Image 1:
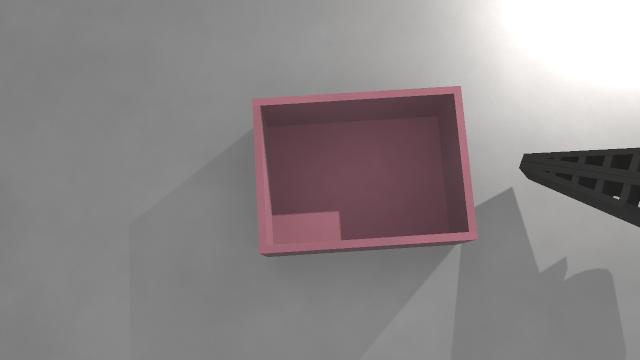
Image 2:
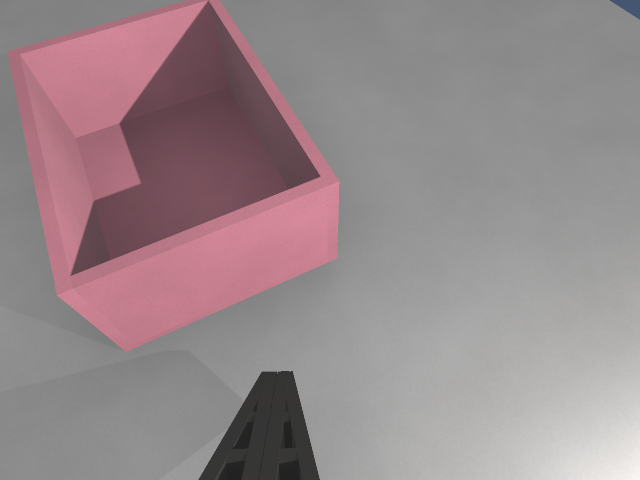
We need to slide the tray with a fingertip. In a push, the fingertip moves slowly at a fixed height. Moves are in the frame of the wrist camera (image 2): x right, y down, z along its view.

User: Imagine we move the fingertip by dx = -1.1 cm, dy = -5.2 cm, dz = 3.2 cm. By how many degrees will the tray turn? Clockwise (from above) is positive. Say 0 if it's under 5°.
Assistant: -11
